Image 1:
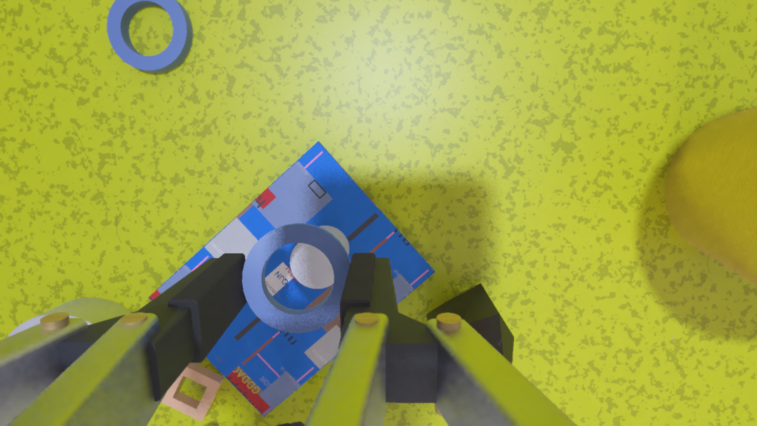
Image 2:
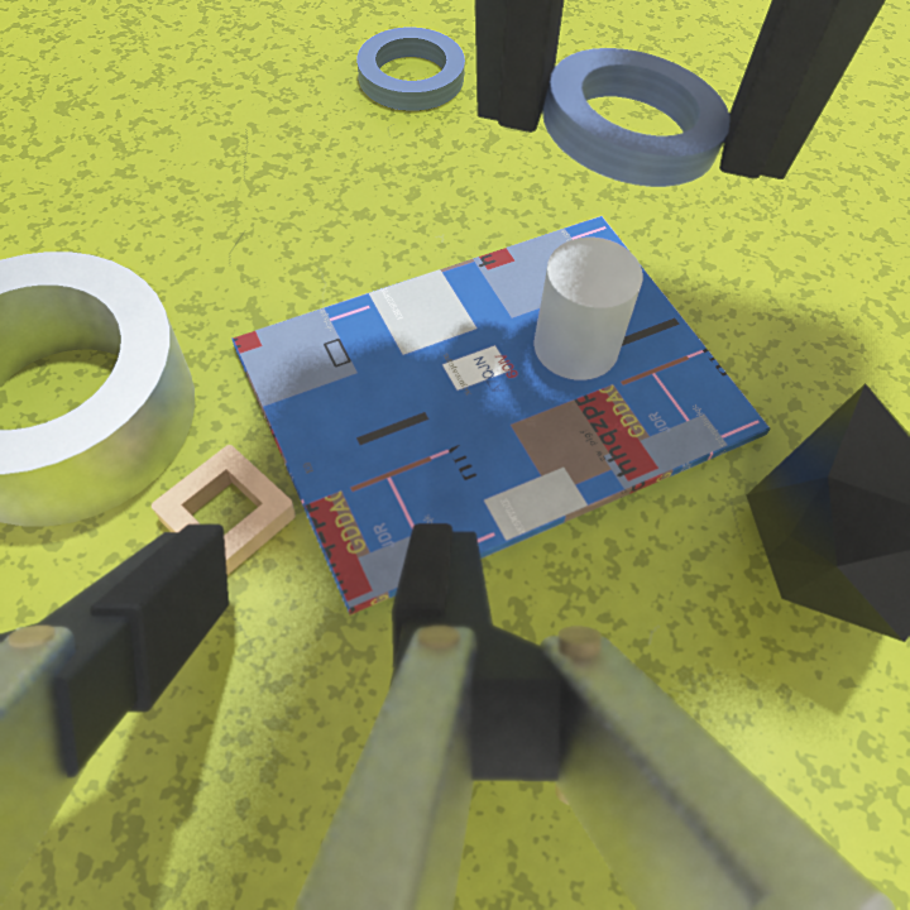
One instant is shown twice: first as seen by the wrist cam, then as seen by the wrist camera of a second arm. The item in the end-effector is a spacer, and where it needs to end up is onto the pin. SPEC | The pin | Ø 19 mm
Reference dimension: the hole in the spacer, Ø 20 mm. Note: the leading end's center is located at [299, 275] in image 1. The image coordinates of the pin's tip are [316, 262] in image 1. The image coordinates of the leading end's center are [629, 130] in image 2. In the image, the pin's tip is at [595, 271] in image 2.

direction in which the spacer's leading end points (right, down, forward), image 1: [-0.07, -0.03, 1.00]
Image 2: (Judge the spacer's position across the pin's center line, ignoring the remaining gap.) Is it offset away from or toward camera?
Away
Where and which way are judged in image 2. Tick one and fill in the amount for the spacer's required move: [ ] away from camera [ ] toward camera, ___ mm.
Toward camera, 3.6 mm
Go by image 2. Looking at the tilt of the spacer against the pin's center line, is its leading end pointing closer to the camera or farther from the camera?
closer
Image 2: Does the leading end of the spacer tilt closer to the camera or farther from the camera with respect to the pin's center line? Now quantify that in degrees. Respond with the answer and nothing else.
6° closer
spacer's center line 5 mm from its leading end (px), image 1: [298, 278]
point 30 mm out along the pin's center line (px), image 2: [626, 144]
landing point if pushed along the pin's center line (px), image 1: [316, 252]
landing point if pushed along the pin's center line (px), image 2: [597, 258]
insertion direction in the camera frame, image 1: [0.03, -0.13, 0.99]
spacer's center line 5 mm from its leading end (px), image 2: [639, 103]
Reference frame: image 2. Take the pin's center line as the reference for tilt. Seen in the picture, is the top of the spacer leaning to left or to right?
right
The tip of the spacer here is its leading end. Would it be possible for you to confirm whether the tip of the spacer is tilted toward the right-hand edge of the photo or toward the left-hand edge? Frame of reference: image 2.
It is tilted toward the left-hand edge.
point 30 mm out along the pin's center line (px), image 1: [300, 287]
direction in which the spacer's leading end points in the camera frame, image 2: [-0.15, 0.57, 0.81]
